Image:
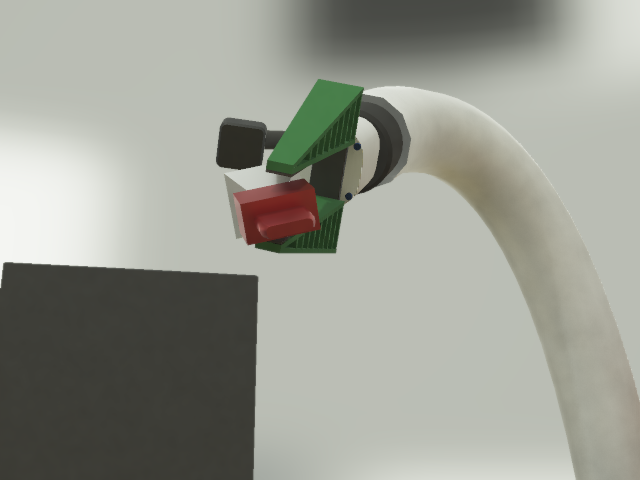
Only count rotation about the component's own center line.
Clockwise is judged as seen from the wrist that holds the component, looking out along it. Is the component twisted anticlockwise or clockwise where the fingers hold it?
Clockwise

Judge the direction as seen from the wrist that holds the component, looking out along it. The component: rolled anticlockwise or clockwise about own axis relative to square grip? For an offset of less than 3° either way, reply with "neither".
Clockwise

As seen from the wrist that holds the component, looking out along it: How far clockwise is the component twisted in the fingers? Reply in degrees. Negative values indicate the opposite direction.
17

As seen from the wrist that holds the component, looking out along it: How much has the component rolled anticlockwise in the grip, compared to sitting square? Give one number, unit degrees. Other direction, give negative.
-17
